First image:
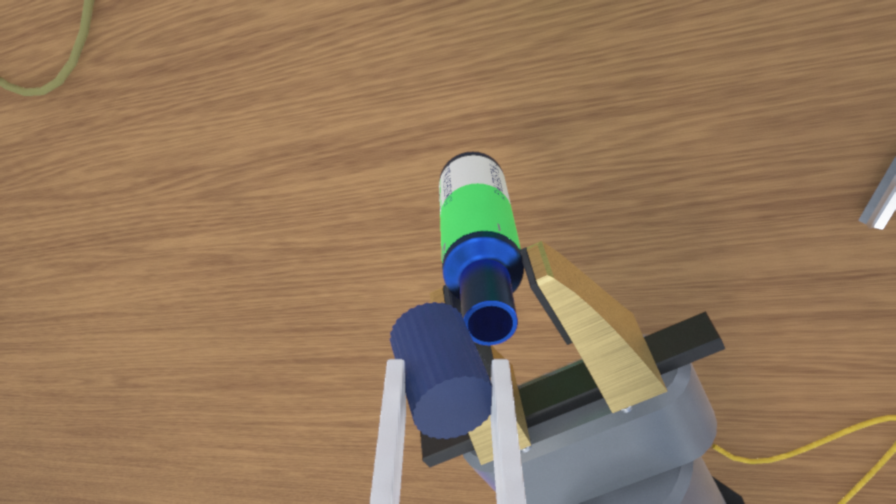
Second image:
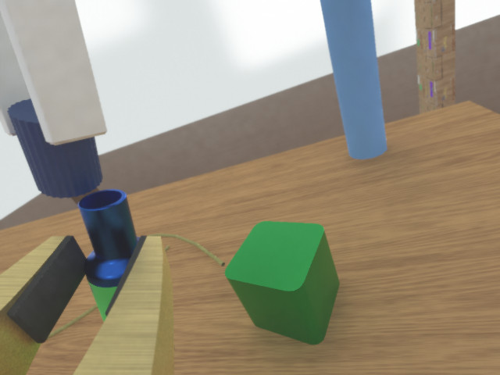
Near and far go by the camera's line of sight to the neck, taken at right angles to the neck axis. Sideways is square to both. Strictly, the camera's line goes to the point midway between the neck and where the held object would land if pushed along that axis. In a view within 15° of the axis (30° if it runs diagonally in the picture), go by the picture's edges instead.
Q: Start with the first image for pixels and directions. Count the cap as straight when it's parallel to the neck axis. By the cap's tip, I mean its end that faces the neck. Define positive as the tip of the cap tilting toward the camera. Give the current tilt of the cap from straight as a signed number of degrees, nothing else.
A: 5
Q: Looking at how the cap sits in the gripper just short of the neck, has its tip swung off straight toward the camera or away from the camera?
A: Its tip has swung 5° toward the camera.
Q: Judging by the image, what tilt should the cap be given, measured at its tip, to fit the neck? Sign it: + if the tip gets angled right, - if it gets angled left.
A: 14°
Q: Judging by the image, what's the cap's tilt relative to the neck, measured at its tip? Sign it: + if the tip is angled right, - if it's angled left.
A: -14°
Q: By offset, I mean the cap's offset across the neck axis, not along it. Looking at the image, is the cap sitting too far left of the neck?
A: Yes
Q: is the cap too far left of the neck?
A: yes
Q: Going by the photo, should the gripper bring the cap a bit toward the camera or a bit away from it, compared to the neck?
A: A bit away from the camera, 1.0 mm.
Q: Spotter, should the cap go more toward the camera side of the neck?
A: No
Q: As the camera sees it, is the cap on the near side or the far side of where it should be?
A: the near side
